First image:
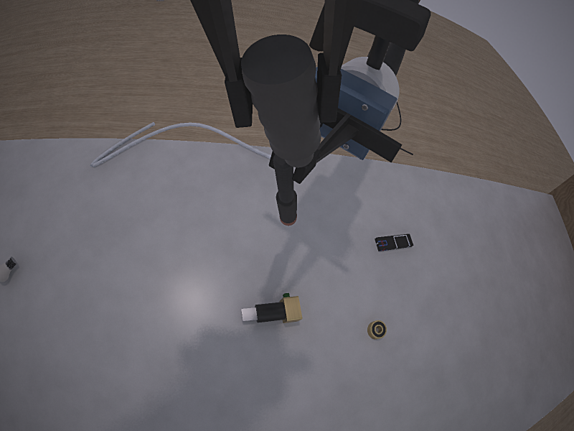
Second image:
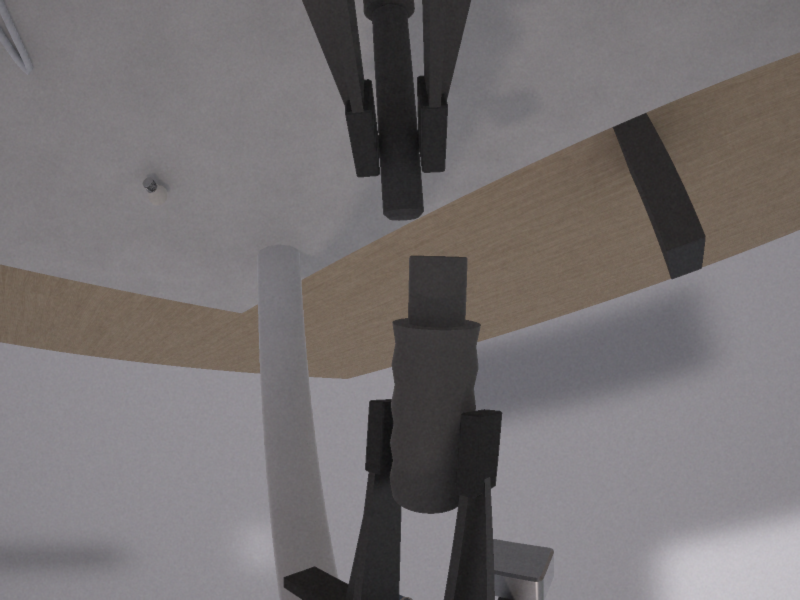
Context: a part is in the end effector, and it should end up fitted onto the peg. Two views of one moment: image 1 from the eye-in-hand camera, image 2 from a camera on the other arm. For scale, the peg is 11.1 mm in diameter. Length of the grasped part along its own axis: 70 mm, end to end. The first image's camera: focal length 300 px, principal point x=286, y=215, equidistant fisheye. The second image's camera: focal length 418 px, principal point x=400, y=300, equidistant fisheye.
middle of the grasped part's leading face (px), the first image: x=298, y=153
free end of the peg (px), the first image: x=283, y=158
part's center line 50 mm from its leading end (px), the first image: x=284, y=94
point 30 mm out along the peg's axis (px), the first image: x=280, y=130
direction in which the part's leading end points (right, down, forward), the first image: [0.13, 0.24, 0.96]
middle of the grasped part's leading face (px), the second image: x=438, y=256
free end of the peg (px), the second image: x=403, y=218
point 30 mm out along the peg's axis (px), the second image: x=411, y=329
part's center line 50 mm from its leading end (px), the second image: x=432, y=435
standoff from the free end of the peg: 11.1 mm
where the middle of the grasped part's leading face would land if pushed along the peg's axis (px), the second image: x=435, y=214
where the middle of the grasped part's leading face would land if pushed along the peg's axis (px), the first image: x=298, y=162
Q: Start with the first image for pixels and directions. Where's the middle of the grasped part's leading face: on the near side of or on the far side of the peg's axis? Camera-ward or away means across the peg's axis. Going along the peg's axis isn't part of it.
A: near side
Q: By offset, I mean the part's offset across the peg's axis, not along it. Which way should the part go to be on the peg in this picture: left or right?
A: left
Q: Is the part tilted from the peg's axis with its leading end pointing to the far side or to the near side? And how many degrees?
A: 0°
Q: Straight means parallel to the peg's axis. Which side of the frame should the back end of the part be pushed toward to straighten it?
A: Right
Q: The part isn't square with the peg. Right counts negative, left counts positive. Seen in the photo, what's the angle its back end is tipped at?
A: 6°
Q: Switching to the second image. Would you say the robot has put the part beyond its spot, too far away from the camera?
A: No
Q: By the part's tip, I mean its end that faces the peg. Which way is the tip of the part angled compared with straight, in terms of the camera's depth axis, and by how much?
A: Toward the camera, 3°
